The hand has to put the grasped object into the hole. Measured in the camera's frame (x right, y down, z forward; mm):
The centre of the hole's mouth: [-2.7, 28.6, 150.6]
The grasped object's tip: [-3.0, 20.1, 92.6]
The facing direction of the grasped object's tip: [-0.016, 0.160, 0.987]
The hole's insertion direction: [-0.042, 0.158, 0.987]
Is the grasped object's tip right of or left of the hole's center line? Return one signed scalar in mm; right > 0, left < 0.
-3

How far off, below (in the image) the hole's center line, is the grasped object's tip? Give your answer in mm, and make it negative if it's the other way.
1

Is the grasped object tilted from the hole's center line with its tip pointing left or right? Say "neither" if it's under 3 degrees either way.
neither
